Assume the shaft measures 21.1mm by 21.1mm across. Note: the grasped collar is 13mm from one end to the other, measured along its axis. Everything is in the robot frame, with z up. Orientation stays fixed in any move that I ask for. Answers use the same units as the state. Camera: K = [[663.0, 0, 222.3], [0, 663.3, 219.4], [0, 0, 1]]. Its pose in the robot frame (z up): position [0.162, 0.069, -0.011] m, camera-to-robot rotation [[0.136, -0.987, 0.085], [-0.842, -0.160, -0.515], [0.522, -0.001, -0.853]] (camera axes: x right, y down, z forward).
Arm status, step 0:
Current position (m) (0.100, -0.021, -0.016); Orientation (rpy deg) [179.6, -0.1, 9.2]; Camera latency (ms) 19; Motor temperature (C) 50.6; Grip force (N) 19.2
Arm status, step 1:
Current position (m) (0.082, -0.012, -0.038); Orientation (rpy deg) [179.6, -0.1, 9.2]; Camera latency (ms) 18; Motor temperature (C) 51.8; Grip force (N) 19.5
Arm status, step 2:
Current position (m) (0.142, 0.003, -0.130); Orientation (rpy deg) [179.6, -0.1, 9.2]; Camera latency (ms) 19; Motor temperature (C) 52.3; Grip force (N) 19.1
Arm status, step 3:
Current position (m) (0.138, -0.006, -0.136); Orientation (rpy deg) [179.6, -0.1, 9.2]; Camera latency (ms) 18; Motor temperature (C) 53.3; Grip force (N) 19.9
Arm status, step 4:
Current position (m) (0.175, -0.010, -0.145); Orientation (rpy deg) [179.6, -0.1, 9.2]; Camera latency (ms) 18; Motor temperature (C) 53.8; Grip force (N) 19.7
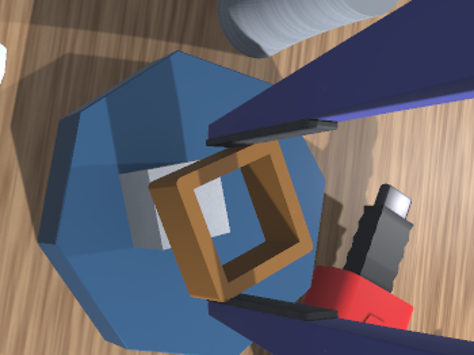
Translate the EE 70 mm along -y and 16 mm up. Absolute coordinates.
(0.175, -0.080, -0.129)

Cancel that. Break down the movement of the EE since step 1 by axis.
(0.093, 0.002, -0.107)

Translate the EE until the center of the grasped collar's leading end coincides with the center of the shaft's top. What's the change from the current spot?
(0.005, -0.003, -0.020)
